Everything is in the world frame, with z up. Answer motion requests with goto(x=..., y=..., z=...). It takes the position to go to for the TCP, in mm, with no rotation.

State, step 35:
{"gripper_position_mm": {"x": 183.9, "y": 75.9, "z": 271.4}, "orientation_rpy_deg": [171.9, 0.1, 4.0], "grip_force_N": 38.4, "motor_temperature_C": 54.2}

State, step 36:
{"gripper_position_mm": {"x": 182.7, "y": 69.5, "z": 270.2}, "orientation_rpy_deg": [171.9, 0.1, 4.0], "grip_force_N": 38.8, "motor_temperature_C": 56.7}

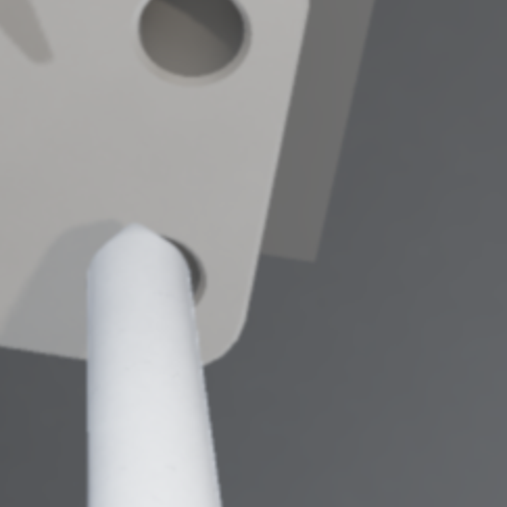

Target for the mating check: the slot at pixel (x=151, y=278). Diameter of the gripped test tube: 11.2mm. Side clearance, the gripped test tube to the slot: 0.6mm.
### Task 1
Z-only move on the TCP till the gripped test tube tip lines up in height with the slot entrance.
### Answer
goto(x=182.7, y=69.5, z=260.9)
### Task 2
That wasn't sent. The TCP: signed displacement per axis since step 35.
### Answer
{"x": -1.2, "y": -6.4, "z": -1.2}
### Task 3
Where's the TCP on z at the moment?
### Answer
270.2 mm
